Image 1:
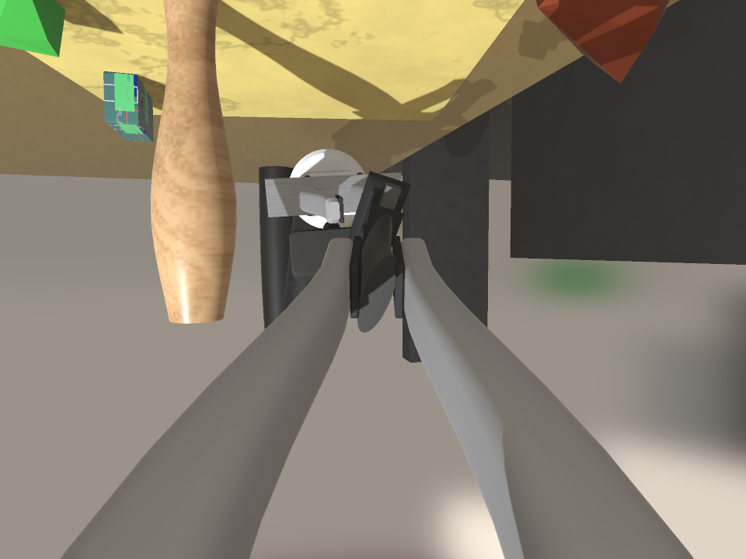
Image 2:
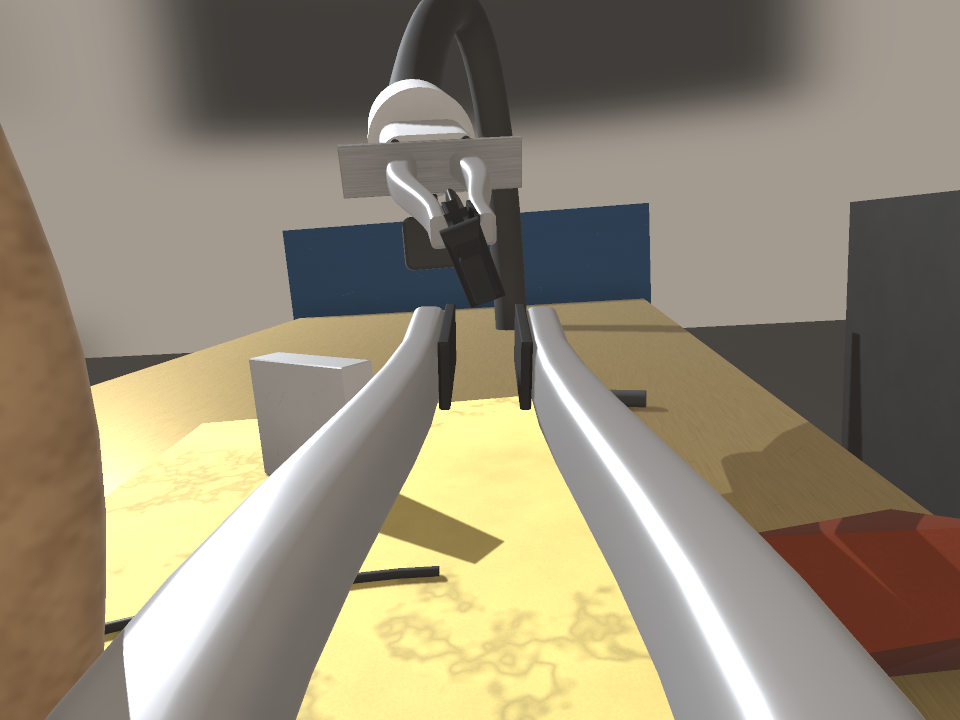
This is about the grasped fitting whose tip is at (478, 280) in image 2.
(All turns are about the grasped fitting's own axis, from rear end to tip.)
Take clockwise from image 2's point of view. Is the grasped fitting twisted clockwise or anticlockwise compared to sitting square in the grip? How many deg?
anticlockwise, 18°
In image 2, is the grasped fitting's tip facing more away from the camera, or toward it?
toward
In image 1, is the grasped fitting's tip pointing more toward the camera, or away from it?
away
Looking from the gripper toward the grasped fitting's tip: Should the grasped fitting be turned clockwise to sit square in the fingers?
no
